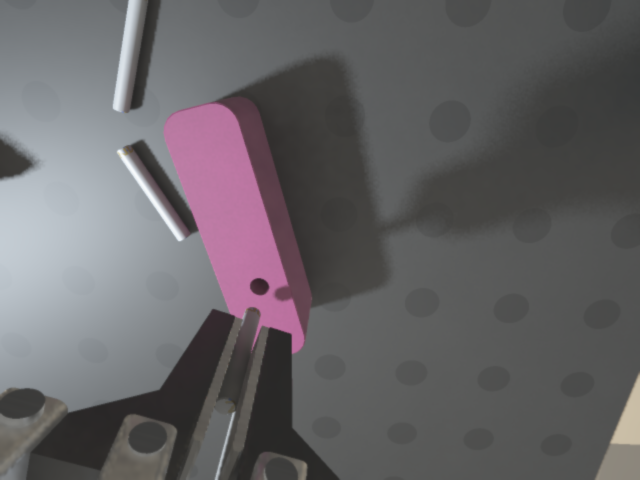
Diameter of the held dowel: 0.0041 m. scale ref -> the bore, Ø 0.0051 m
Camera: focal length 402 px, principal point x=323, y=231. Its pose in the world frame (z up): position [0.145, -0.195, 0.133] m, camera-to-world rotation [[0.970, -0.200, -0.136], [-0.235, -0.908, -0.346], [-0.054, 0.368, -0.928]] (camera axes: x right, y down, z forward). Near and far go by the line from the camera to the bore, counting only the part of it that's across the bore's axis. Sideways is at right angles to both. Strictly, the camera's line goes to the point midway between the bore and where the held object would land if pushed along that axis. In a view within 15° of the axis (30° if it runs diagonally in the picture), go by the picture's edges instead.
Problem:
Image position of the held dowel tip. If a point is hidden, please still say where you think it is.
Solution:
x=252, y=313
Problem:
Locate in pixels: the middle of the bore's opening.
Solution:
x=259, y=286
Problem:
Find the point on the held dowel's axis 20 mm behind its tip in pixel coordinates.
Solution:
x=236, y=368
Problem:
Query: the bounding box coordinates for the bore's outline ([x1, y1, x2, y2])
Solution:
[249, 278, 269, 295]
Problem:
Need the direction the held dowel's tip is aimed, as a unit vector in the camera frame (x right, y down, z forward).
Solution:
[0.00, -0.36, 0.93]
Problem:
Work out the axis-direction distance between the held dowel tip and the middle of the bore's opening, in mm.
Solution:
5 mm
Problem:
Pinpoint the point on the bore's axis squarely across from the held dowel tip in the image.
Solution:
x=255, y=297
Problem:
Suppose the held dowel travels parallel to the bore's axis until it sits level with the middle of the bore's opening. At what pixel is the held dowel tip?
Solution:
x=257, y=301
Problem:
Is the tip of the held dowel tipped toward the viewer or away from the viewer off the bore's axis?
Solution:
away
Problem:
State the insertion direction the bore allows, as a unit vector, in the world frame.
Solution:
[0.00, 0.00, -1.00]
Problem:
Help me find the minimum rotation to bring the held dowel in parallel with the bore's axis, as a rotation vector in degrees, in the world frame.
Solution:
[0, -3, 0]
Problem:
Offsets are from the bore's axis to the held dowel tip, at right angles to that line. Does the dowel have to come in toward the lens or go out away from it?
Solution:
in
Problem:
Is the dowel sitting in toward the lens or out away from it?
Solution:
out
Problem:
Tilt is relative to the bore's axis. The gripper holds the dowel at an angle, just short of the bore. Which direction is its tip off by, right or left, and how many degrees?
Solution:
Left, 3 degrees
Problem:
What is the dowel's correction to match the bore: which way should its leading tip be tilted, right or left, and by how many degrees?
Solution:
Right, 3 degrees
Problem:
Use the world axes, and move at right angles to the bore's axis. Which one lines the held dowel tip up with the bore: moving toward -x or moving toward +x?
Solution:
+x
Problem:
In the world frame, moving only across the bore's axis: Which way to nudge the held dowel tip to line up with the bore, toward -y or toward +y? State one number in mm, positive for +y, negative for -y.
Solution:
+4
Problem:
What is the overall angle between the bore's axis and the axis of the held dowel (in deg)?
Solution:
3°
